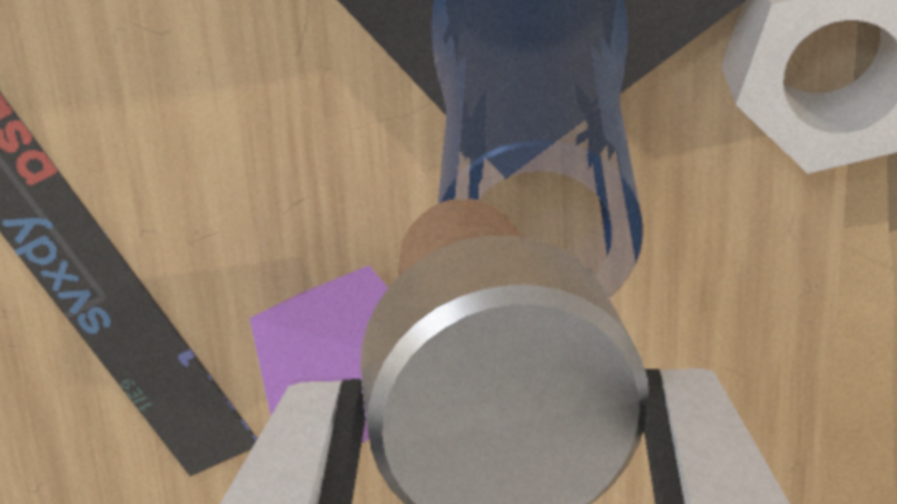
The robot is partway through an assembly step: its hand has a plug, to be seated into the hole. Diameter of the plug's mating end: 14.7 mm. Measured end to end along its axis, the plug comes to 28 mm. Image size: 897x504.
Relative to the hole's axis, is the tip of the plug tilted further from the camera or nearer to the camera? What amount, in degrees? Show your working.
If it were straight, the plug would be seen about 31° from end-on
It's seen about 26° from end-on
Its tail end leans 31 - 26 = 5° nearer to the camera, so its tip points further from the camera
=> further, 5 degrees

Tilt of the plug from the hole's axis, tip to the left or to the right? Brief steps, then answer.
Tip at (460,255)
20 mm back along its center line: (494,364)
If it were straight, that would be at (452,387)
The difference has a component of 42.2 px to the right
At about 12.92 px/mm, that's 42.2 / 12.92 = 3.3 mm
Its tail end leans asin(3.3 / 20) = 9° that way, so its tip points to the left
=> left

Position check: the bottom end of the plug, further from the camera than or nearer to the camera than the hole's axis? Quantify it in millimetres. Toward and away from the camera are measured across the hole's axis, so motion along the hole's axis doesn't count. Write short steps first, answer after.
Tip at (460,255), hole at (539,236)
Gap along the axis ≈ 16.4 mm
Pushed straight in, it lands at (465,173)
Its miss has a component of 63.0 px nearer to the camera
Scale that way ≈ 8.46 px/mm
Offset = 63.0 / 8.46 = 7.4 mm
=> nearer, 7.4 mm
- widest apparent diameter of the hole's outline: 146 px
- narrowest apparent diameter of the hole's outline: 127 px
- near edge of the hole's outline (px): (540,171)
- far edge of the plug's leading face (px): (461,309)
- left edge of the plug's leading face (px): (400,258)
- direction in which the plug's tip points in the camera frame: [-0.15, -0.30, 0.94]
